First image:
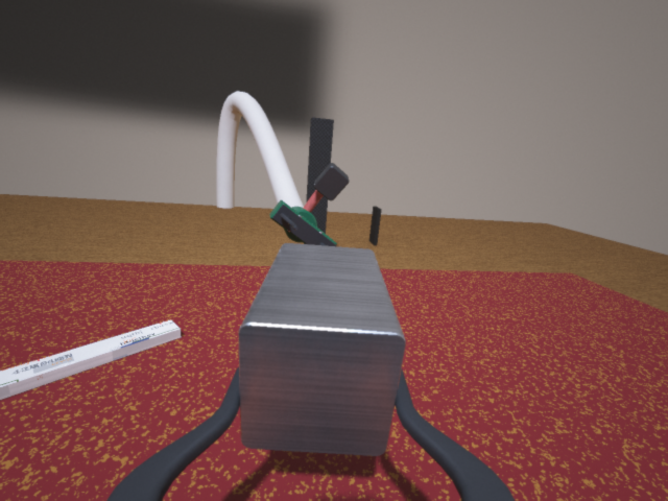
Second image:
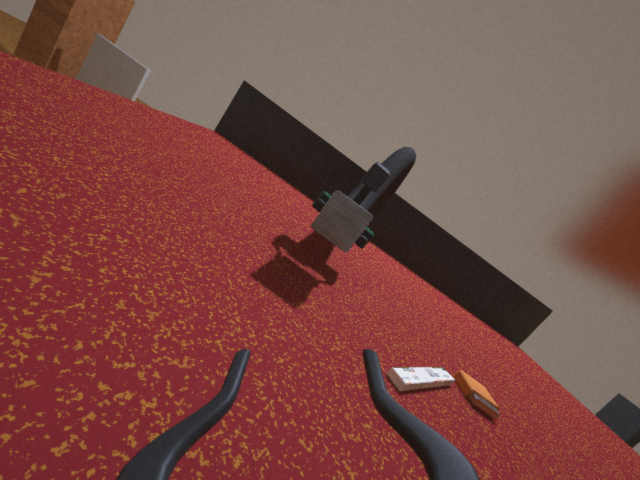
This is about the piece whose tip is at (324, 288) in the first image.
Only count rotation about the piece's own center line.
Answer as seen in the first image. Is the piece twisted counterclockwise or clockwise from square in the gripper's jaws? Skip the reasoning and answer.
clockwise
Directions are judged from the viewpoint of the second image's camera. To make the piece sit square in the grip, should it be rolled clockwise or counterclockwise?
clockwise
